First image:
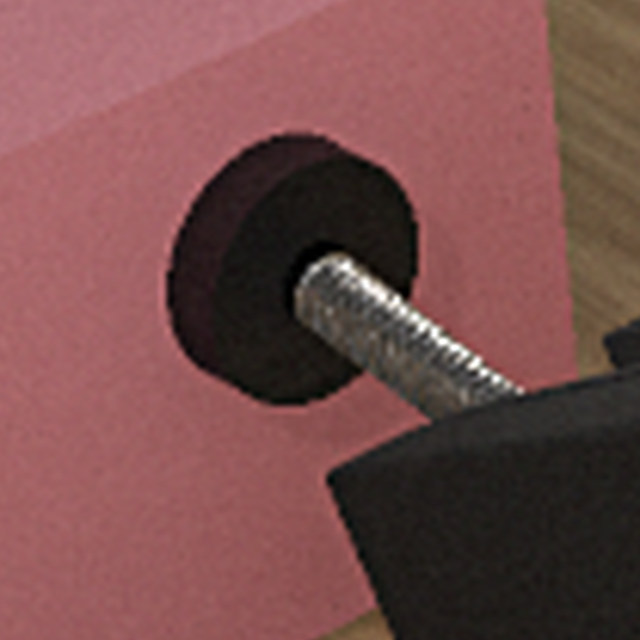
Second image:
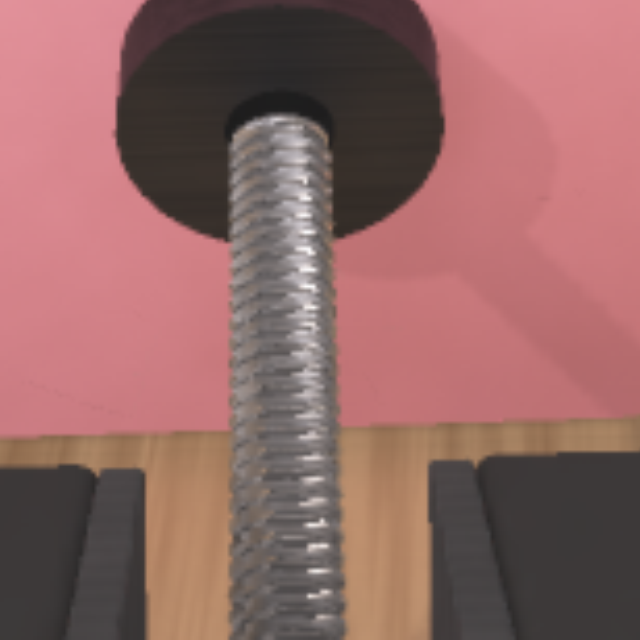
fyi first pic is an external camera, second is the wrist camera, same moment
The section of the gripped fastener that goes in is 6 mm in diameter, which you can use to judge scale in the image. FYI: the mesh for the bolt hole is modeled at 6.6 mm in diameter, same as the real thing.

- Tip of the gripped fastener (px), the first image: (322, 286)
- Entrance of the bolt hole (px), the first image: (316, 282)
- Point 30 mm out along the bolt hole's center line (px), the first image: (585, 426)
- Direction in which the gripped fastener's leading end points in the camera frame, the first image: [-0.69, -0.54, 0.48]
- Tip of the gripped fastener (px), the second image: (280, 140)
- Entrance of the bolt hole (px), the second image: (280, 131)
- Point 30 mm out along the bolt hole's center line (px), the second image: (287, 607)
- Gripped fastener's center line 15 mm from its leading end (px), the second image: (284, 383)
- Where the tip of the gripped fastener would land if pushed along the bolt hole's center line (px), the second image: (280, 132)
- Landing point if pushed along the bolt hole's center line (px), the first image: (317, 283)
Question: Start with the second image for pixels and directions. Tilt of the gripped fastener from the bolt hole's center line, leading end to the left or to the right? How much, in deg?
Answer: 0.1° left
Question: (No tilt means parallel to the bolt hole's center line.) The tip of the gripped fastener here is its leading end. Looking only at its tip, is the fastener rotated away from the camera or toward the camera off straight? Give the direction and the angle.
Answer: Toward the camera, 11.1°
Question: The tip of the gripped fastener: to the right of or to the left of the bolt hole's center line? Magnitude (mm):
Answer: 0.0 mm
